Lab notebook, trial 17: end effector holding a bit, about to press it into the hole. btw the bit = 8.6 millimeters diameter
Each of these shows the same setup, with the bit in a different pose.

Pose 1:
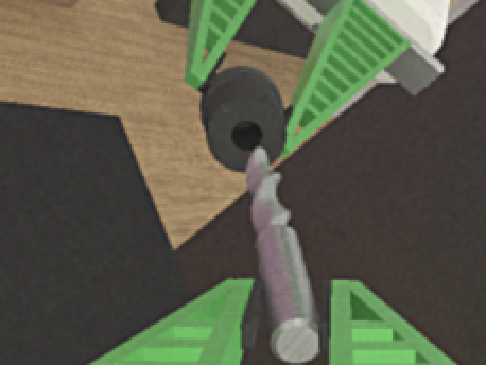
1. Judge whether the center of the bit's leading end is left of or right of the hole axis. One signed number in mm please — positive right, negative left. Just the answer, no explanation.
2

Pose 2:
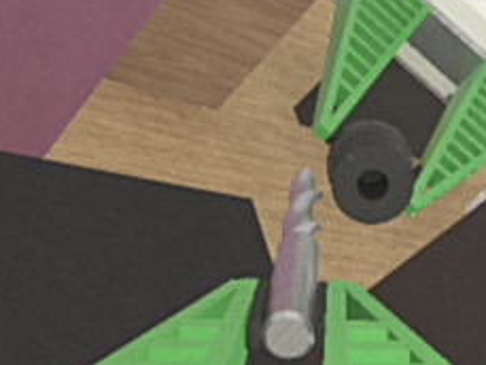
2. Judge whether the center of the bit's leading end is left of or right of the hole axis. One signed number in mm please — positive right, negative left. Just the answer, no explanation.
-17

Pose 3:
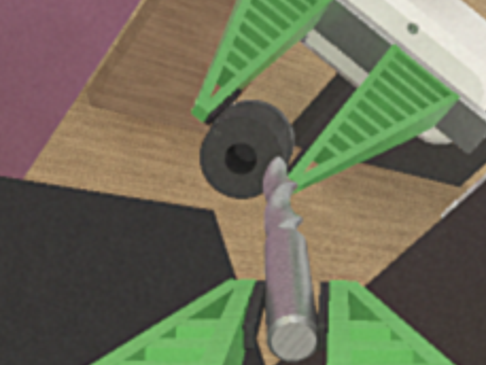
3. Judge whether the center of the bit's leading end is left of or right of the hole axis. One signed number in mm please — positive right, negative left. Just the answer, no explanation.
11

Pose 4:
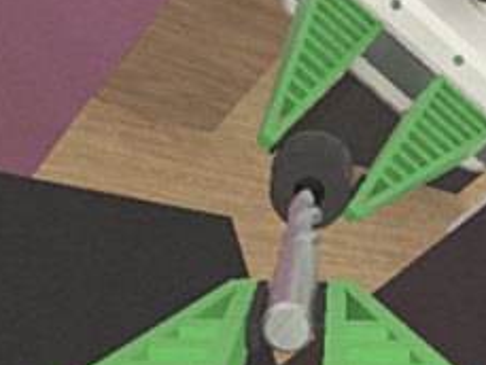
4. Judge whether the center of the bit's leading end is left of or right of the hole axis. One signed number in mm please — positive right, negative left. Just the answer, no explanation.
0

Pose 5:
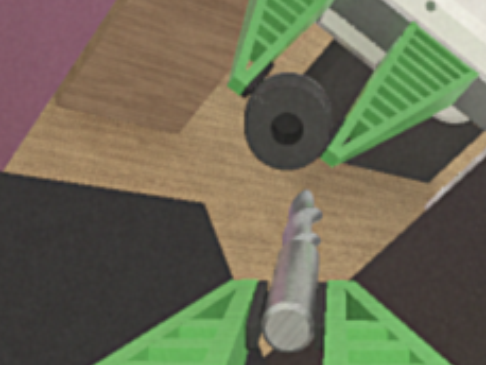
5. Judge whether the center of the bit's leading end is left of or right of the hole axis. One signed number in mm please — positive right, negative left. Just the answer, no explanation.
5

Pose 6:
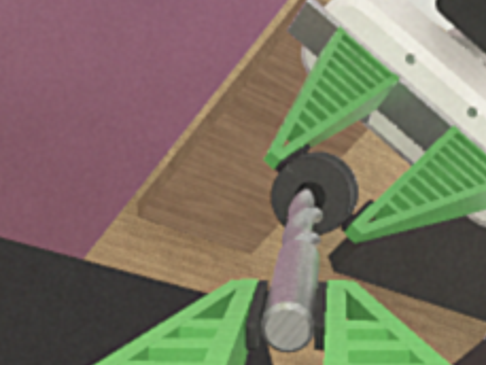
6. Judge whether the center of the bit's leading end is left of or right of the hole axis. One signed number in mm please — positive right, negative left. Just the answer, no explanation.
1

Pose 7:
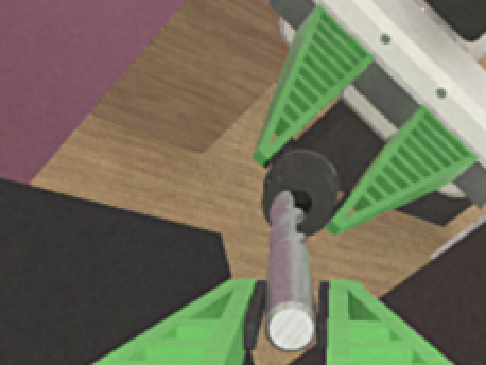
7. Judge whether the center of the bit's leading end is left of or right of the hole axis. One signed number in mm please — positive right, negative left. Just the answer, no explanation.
-1

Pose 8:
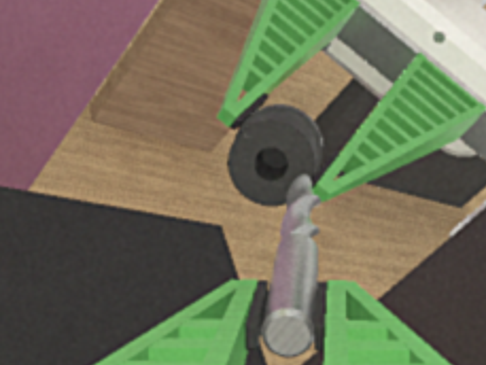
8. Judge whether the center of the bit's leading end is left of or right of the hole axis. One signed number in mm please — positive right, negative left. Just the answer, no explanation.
9
